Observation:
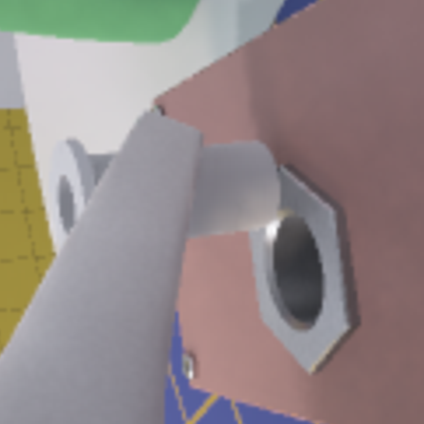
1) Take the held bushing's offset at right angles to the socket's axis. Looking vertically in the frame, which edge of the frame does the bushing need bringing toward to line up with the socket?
The bottom edge
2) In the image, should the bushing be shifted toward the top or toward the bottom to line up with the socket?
Toward the bottom
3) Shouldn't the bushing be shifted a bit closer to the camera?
Yes
